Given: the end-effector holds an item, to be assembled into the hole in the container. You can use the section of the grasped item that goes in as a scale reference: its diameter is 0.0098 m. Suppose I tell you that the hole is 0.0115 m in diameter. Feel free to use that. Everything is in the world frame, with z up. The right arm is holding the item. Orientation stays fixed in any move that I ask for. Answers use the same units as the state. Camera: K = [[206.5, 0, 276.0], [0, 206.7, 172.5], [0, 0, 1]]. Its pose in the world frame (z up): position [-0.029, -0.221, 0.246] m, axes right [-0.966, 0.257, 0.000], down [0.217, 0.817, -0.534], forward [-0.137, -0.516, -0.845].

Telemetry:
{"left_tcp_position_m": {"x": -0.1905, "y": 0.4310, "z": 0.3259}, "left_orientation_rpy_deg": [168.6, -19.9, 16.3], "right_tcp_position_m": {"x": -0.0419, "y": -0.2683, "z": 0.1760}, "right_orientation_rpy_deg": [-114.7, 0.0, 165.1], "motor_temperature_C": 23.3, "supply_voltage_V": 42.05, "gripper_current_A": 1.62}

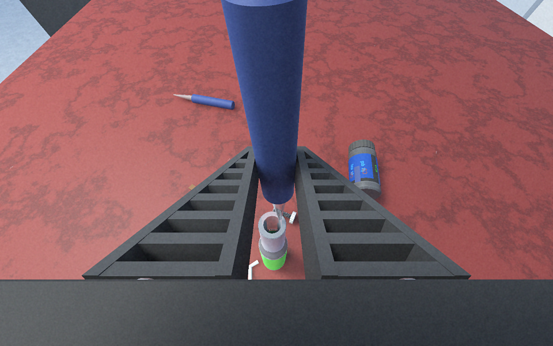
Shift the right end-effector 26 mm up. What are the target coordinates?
{"x": -0.0419, "y": -0.2683, "z": 0.2020}

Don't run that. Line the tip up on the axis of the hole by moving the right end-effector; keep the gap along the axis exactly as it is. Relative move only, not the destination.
{"x": 0.0055, "y": 0.0011, "z": 0.0000}
